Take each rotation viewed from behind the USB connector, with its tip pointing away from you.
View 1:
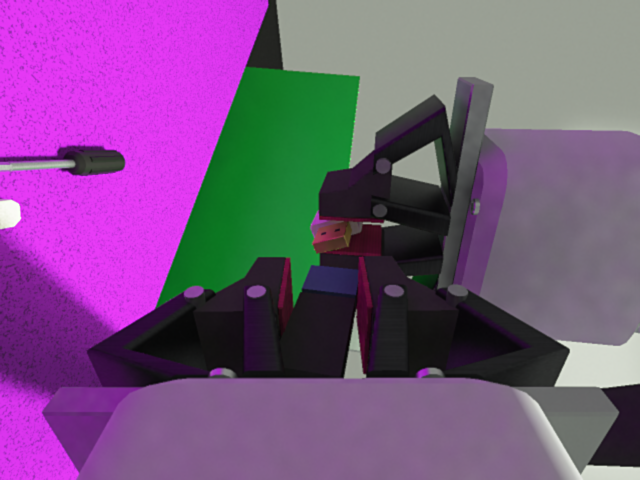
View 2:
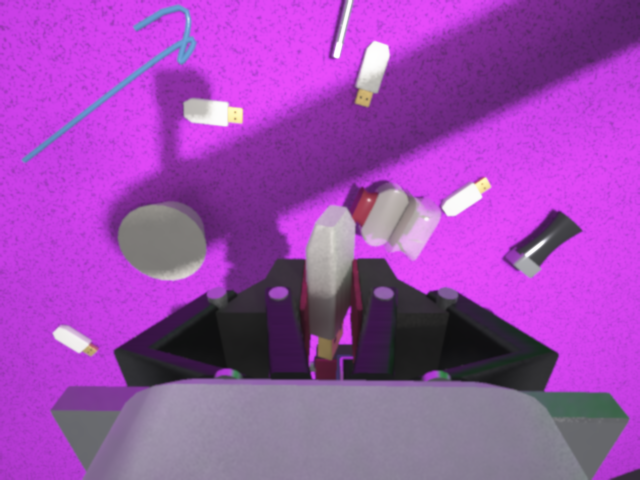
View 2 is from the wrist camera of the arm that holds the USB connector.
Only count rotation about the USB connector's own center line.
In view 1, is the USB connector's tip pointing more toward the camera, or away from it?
toward
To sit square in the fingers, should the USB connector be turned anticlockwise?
yes
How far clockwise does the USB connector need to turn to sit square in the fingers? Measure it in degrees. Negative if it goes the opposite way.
-20
